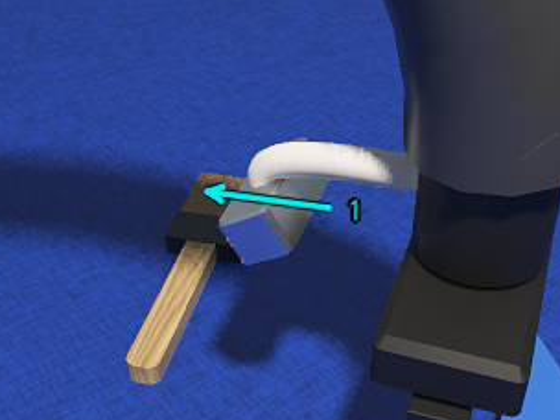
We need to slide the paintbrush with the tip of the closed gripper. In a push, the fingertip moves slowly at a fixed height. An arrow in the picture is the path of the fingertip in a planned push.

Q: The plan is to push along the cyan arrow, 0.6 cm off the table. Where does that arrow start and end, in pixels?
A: From (329, 208) to (207, 191)

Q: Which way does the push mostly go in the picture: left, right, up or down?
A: left

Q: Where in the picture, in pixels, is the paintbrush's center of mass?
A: (202, 248)

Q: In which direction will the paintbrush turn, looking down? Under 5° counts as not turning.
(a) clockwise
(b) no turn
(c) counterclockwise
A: c
